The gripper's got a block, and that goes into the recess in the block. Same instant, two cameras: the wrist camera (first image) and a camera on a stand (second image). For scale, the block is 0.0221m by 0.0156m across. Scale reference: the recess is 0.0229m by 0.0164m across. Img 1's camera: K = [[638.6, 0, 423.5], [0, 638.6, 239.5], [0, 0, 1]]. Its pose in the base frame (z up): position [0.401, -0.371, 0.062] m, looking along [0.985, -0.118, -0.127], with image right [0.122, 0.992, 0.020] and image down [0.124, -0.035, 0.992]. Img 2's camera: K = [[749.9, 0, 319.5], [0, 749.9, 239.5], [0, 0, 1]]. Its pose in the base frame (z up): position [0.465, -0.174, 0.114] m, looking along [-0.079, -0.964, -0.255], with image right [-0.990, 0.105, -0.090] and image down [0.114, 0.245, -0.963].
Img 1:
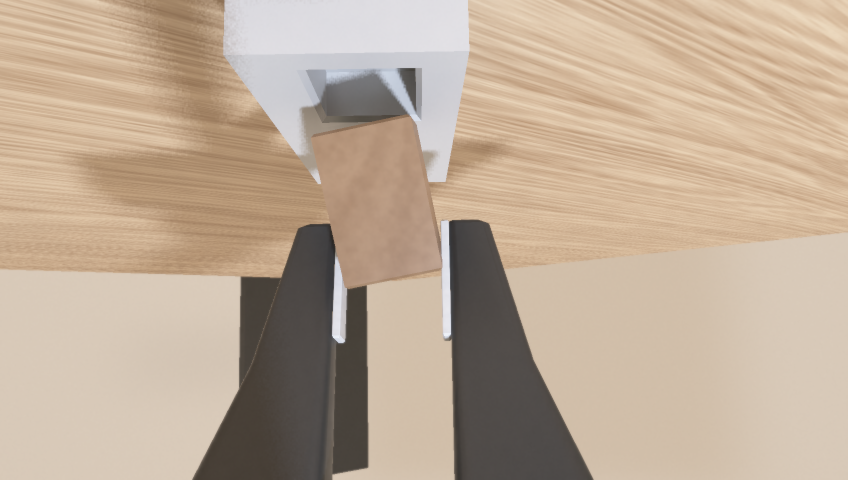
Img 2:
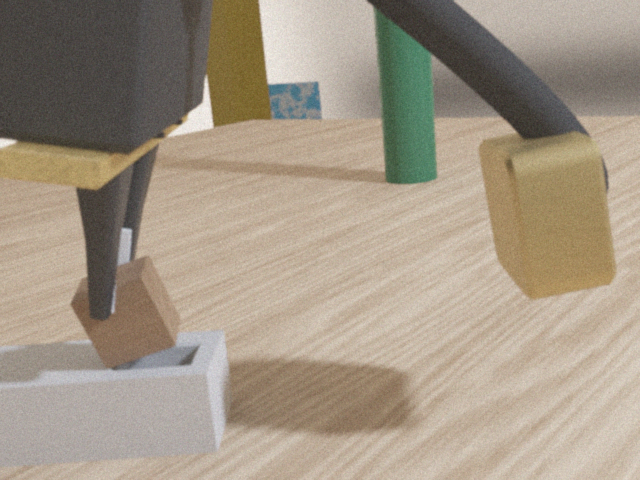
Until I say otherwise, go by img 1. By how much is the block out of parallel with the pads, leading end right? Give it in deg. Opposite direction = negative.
-10
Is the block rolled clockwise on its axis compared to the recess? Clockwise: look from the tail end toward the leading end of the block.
no
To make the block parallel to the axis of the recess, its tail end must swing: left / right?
left
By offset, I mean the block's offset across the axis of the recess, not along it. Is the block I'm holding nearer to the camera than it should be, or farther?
It's farther than it should be.
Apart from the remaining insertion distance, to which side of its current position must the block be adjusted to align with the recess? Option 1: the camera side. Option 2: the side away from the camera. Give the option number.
1
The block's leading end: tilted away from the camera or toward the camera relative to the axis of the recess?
toward
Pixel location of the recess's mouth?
(366, 98)
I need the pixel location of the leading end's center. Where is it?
(368, 127)
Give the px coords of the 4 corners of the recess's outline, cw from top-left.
(303, 72), (415, 70), (416, 119), (326, 121)
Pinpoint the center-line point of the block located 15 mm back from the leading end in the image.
(387, 214)
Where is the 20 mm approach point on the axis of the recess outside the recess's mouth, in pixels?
(367, 218)
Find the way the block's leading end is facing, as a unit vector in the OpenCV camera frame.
[-0.20, -0.97, -0.12]
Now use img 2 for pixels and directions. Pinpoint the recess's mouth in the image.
(157, 355)
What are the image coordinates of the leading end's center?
(145, 344)
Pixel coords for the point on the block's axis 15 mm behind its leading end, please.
(124, 304)
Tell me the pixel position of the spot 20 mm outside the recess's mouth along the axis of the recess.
(147, 294)
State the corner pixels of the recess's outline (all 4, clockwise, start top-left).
(127, 348), (198, 342), (188, 364), (112, 369)
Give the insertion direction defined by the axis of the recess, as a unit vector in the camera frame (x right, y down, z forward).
[0.09, 0.96, 0.25]
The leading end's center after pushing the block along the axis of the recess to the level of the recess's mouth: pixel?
(147, 356)
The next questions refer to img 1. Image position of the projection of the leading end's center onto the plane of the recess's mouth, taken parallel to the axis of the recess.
(368, 104)
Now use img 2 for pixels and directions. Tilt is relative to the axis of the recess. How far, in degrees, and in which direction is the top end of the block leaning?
16° to the left
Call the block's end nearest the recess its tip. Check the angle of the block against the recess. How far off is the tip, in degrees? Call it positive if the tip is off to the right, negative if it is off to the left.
+16°
